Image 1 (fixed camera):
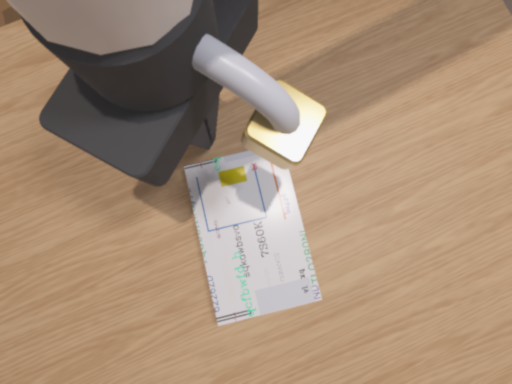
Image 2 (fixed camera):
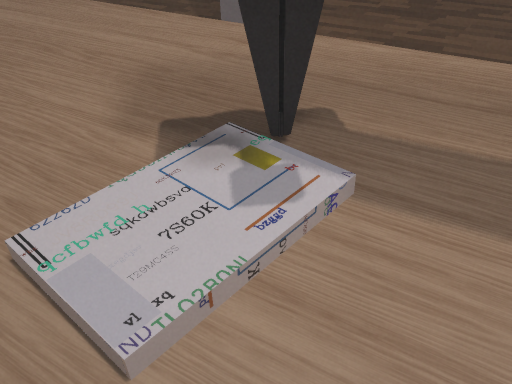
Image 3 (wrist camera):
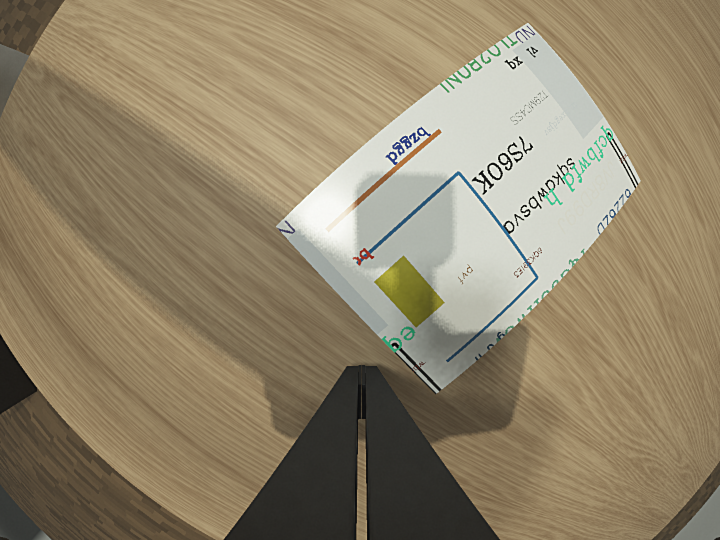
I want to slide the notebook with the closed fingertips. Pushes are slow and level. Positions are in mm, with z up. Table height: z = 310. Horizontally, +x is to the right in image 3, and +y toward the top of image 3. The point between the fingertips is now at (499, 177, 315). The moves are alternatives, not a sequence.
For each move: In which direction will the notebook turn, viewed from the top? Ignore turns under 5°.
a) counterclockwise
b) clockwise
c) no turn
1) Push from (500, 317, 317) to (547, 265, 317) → c
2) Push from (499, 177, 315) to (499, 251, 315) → b
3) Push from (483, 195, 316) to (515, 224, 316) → c
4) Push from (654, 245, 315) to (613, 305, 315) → a
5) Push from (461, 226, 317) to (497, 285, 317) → b
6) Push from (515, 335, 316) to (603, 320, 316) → b
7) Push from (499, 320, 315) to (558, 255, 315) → c
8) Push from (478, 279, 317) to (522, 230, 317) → a
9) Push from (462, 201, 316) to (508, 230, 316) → c
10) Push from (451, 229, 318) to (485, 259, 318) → b
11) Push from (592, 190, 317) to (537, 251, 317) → b
